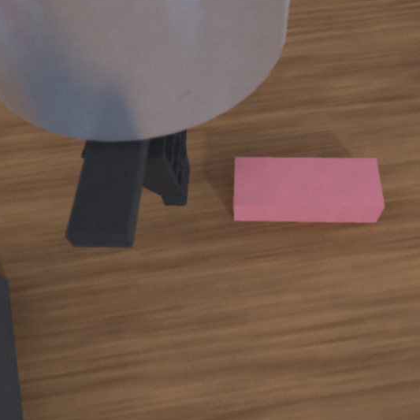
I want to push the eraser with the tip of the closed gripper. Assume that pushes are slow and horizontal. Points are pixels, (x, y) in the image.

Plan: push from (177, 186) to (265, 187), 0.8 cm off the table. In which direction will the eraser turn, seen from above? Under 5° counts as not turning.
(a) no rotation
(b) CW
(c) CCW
a
